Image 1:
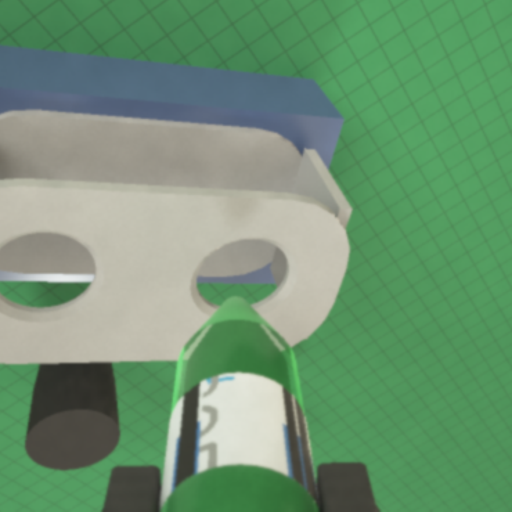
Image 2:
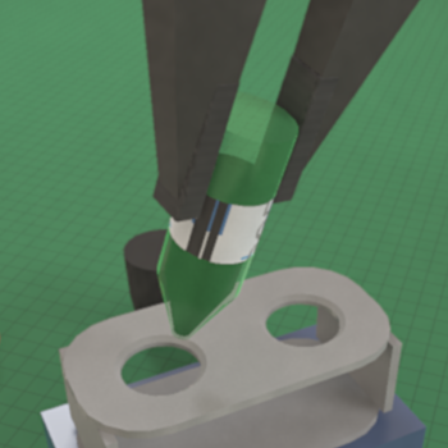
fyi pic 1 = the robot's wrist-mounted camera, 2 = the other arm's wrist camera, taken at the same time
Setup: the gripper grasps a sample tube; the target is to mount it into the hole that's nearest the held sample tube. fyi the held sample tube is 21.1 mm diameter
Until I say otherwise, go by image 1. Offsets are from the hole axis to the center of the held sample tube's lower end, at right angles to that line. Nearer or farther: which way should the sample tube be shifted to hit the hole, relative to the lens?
Farther
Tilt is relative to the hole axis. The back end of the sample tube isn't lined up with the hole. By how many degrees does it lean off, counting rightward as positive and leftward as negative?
-8°
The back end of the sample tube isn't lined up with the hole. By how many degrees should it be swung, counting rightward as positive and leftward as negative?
+8°
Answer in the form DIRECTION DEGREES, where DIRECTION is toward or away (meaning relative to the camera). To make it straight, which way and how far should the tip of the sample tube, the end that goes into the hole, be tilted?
toward 14
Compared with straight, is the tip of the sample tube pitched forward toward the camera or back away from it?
The tip is pitched back away from the camera.
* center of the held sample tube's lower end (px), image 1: x=235, y=307
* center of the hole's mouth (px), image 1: x=244, y=281
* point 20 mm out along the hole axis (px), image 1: x=266, y=352
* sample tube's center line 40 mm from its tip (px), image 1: x=238, y=473
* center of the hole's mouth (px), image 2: x=160, y=364
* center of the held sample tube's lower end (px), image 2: x=181, y=332
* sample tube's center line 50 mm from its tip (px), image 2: x=233, y=172
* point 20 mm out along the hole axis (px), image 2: x=155, y=305
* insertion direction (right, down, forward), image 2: [-0.01, 0.80, 0.59]
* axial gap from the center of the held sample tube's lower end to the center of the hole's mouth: 1.14 cm
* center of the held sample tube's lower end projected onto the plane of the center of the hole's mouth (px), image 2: x=183, y=365
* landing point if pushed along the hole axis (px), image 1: x=225, y=269
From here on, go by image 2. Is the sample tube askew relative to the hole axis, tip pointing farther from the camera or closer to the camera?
farther
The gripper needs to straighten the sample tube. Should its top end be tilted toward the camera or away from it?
away
